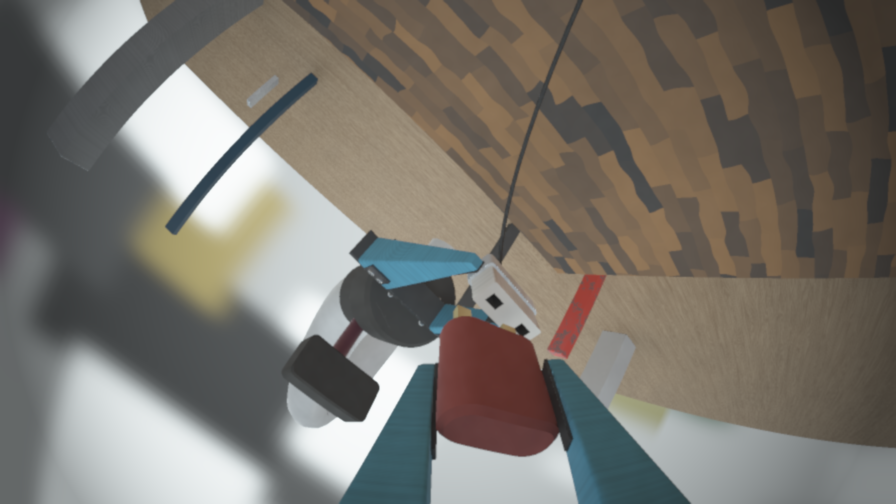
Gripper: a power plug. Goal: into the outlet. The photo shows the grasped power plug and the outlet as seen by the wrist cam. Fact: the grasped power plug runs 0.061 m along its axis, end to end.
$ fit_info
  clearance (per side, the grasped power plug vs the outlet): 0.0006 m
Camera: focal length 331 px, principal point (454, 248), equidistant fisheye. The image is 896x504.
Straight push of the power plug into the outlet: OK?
Not yet. Turn the power plug 23 deg clockwise, as seen from its tail end. Move the power plug 10.8 mm right and 6.9 mm away from the camera. Then slide it straight in.
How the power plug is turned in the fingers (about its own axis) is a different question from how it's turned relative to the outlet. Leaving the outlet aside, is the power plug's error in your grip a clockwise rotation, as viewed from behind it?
Yes
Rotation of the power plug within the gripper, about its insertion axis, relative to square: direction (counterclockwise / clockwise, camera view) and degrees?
clockwise, 27°
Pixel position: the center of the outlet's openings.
(508, 316)
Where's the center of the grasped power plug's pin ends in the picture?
(484, 319)
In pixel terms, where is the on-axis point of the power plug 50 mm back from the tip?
(497, 410)
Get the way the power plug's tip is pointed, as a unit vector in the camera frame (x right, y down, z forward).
[-0.01, -0.40, 0.92]
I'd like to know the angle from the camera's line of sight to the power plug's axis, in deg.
36 deg
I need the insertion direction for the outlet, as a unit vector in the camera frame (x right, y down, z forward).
[-0.01, -0.40, 0.92]
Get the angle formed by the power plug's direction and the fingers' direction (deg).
0 deg
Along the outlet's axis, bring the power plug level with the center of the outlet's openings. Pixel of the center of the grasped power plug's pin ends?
(483, 309)
